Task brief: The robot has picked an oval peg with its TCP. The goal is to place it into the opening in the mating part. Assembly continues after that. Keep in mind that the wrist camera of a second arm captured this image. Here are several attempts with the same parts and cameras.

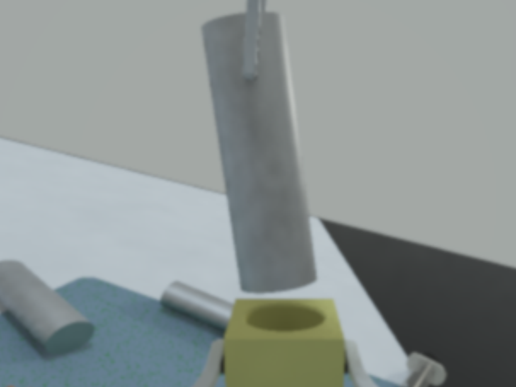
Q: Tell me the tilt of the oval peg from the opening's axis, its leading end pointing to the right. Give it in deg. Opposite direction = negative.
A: 7.6
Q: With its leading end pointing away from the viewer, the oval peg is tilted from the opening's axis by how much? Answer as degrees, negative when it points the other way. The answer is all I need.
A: -4.5
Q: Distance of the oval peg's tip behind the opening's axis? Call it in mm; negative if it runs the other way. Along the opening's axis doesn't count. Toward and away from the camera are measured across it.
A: 4.5
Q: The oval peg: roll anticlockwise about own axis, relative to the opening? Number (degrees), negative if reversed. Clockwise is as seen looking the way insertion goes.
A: 0.0
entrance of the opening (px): [284, 316]
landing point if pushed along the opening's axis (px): [278, 311]
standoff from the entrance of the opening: 12.4 mm

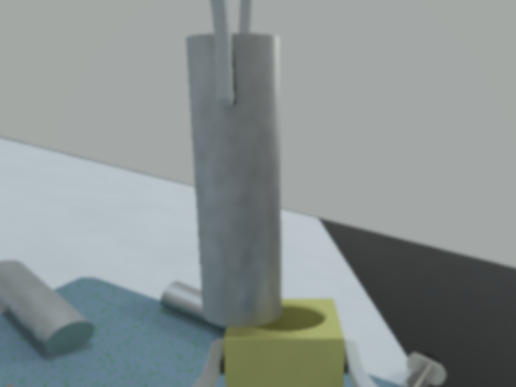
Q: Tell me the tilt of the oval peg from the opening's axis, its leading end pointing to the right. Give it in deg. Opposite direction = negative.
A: 0.5
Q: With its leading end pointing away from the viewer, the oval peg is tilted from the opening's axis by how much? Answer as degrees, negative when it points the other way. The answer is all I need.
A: 3.4
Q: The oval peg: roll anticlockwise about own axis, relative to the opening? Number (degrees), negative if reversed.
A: -1.7
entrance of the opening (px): [284, 316]
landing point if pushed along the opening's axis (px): [242, 316]
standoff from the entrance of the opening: 2.1 mm

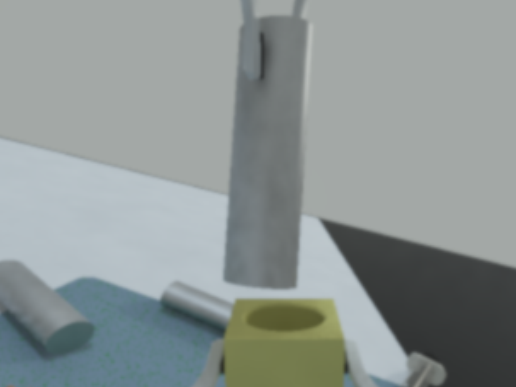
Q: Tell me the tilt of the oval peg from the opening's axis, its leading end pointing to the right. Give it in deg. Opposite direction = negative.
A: -3.9
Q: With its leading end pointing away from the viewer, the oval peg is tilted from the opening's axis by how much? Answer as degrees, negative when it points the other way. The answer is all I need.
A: -13.2
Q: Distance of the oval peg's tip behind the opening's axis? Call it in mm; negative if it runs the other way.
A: 0.5
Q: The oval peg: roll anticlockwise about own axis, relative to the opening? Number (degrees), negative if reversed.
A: -27.8
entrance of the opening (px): [284, 316]
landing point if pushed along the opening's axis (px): [259, 315]
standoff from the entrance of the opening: 14.3 mm

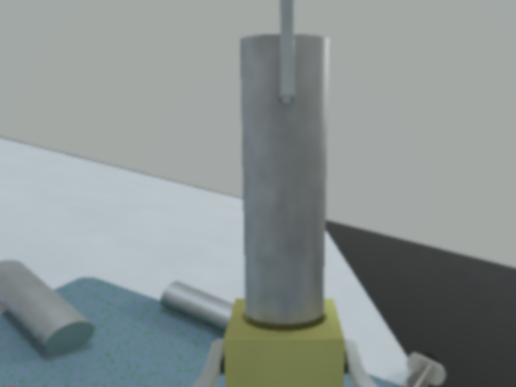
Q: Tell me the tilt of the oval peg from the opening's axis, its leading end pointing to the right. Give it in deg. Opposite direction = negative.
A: 0.0
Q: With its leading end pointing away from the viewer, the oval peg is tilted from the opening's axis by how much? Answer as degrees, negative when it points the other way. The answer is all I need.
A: 0.0
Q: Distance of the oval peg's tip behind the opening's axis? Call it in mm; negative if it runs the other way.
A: 0.0
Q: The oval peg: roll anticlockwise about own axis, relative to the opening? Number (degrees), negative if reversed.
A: 0.0
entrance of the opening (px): [284, 316]
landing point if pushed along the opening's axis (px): [284, 316]
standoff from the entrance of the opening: 2.5 mm

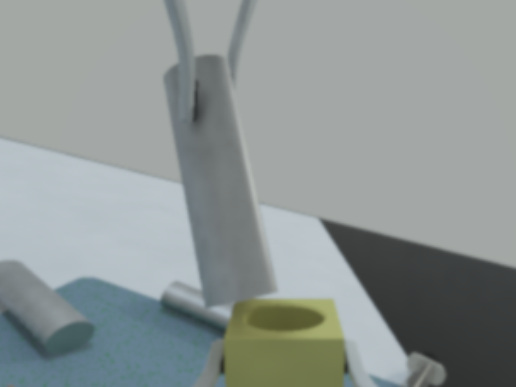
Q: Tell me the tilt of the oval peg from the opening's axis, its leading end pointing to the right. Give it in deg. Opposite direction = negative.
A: 11.6
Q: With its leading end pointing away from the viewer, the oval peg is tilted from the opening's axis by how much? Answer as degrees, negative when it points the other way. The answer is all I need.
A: -22.6
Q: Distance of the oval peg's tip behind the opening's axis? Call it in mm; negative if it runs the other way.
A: 2.4
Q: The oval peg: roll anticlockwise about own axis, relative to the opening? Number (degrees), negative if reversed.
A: -18.3
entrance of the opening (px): [284, 316]
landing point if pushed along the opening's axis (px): [241, 314]
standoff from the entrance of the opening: 6.3 mm

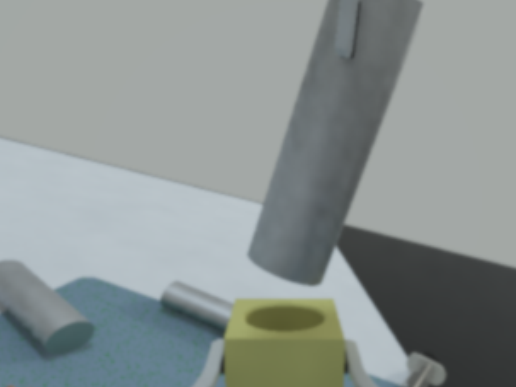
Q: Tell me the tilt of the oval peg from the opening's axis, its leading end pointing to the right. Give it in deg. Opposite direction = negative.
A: -17.8
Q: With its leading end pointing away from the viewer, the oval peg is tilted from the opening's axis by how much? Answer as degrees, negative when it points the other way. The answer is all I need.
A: 3.9
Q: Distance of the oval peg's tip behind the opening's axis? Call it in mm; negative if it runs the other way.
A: 0.1
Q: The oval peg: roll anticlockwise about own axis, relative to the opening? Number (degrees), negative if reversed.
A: -16.2
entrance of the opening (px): [284, 316]
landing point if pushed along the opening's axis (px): [284, 315]
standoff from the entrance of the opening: 21.1 mm

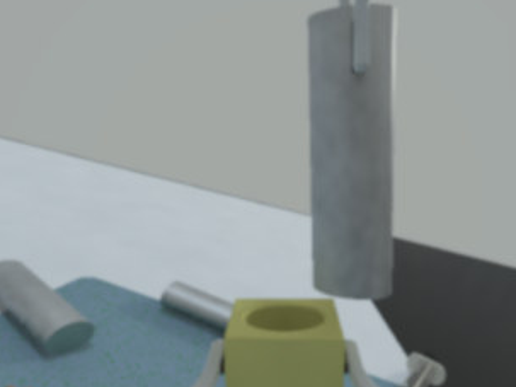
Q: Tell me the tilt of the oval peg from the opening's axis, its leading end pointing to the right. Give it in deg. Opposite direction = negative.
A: 1.8
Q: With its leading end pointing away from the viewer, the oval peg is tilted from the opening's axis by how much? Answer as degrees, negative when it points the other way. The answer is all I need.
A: -1.3
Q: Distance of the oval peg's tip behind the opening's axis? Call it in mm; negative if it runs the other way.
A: 2.9
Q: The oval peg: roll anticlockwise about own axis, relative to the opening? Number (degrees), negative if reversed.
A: -24.5
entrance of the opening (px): [284, 316]
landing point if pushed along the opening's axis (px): [350, 315]
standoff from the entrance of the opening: 12.0 mm

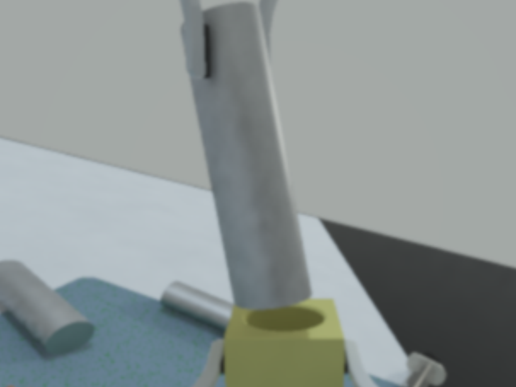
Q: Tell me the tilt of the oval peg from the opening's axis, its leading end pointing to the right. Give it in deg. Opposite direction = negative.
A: 10.5
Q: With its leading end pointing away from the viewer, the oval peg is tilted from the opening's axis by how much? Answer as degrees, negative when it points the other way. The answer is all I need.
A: -7.8
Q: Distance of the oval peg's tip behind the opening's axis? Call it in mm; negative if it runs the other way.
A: -10.6
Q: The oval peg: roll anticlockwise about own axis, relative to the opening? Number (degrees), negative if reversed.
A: -27.3
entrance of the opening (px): [284, 316]
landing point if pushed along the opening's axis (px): [272, 329]
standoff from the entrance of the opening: 12.6 mm
